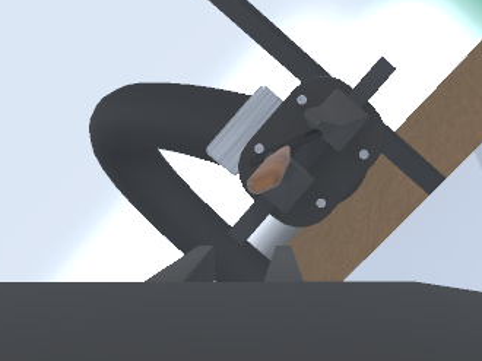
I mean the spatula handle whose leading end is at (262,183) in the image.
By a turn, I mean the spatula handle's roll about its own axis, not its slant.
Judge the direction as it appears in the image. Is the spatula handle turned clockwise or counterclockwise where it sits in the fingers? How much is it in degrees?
clockwise, 25 degrees
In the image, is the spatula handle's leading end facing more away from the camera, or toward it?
toward
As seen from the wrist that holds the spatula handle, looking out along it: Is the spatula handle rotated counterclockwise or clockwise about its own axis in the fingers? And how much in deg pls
counterclockwise, 25 degrees
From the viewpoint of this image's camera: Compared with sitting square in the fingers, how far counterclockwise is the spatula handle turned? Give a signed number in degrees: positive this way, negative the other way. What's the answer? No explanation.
-25
